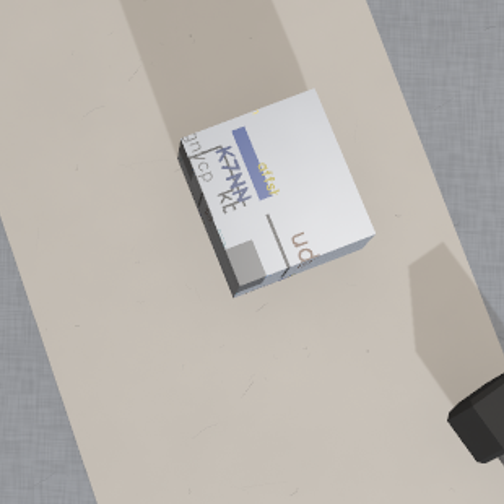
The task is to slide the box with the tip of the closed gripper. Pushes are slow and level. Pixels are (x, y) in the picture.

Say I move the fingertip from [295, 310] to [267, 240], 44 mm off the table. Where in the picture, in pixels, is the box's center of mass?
[273, 194]

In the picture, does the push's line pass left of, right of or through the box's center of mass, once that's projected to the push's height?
Left of it

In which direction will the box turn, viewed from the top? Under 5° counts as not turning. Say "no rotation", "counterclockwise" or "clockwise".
clockwise
